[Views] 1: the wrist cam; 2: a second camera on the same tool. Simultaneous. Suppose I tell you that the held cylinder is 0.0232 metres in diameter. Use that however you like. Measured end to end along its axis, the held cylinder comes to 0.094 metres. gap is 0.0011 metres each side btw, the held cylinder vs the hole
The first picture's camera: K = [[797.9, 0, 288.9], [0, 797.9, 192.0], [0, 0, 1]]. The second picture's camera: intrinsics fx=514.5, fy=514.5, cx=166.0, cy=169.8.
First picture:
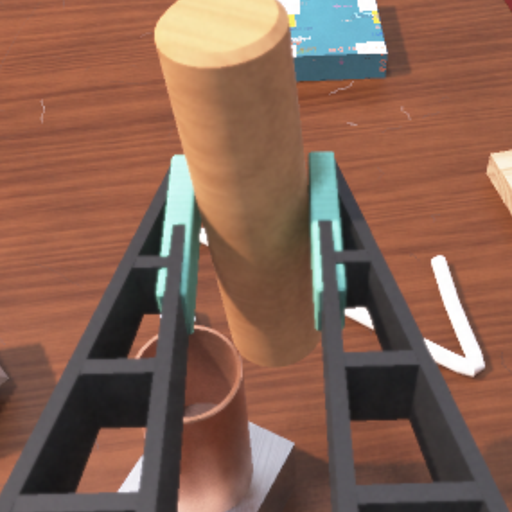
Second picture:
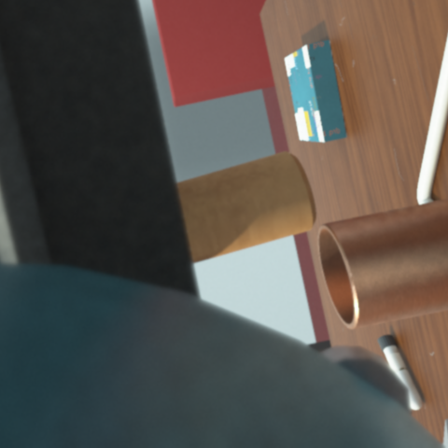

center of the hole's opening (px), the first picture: (185, 371)
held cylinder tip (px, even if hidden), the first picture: (277, 331)
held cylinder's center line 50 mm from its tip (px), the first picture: (253, 196)
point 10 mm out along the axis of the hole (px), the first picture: (181, 348)
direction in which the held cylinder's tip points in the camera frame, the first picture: [0.09, 0.69, 0.72]
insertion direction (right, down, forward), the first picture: [0.02, 0.70, 0.72]
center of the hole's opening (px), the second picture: (335, 275)
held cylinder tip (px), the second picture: (302, 188)
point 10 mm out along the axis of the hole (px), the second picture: (298, 282)
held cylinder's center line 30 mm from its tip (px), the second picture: (200, 218)
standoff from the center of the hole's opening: 2.1 mm
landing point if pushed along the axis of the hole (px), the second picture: (310, 187)
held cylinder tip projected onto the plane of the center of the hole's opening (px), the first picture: (278, 335)

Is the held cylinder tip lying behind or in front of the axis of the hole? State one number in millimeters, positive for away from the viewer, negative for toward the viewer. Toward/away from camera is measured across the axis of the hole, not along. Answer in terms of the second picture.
3.1

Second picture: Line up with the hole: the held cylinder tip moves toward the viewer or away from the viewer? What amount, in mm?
toward, 3.1 mm

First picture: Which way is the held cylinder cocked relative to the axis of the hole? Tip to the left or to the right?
right

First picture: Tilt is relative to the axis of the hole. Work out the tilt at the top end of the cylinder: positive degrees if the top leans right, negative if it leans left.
-5°
